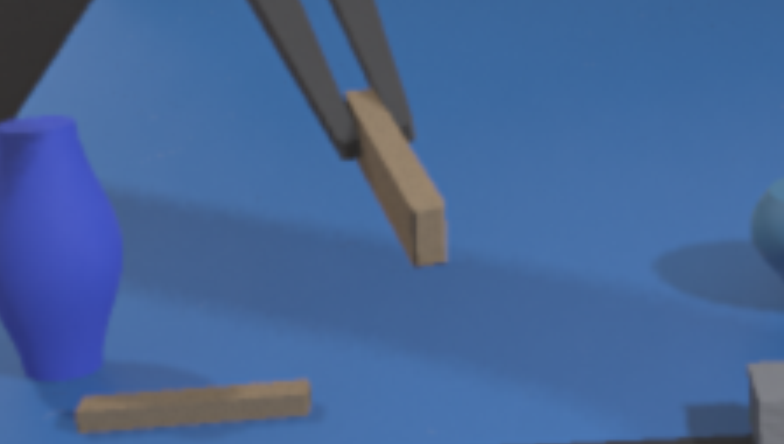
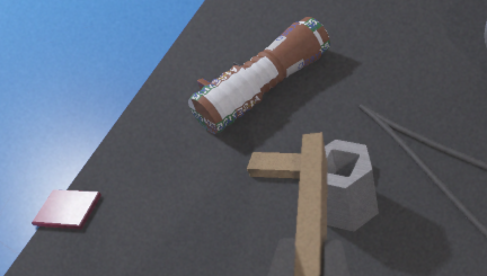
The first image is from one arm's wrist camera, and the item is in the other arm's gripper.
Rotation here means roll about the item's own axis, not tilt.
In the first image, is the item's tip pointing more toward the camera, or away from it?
Toward
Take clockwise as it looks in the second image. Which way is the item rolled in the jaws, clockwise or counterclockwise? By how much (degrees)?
10° counterclockwise
